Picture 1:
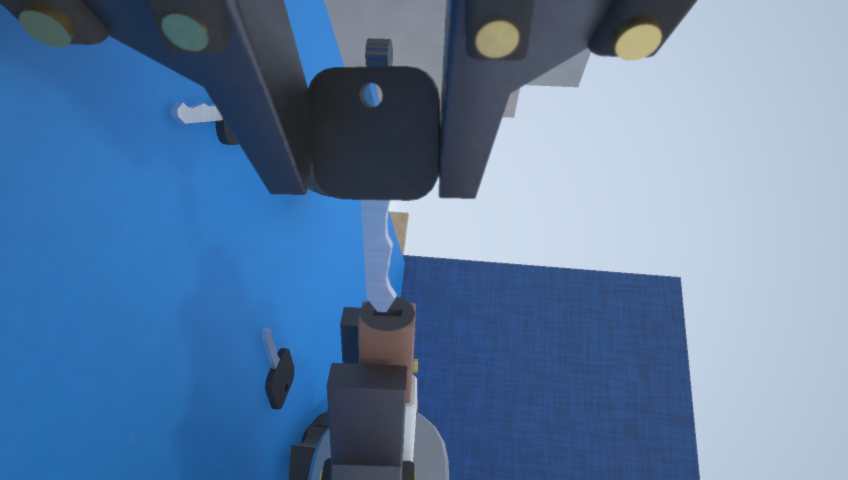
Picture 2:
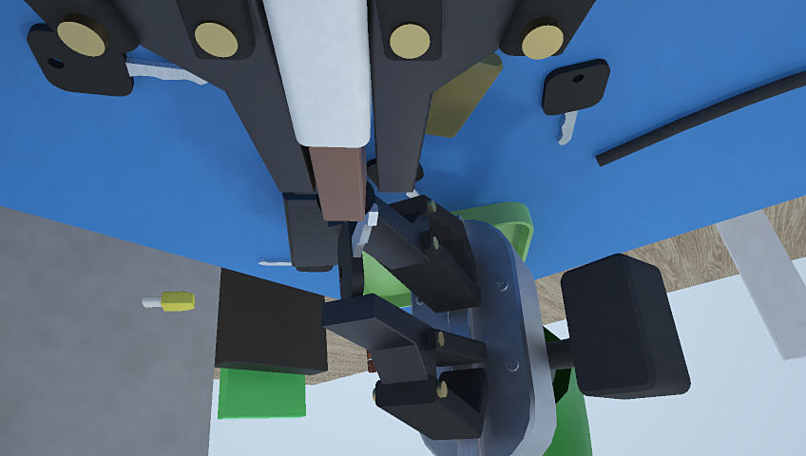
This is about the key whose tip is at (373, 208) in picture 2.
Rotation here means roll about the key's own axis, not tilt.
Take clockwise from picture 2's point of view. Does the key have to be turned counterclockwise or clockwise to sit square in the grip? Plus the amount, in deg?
7° clockwise
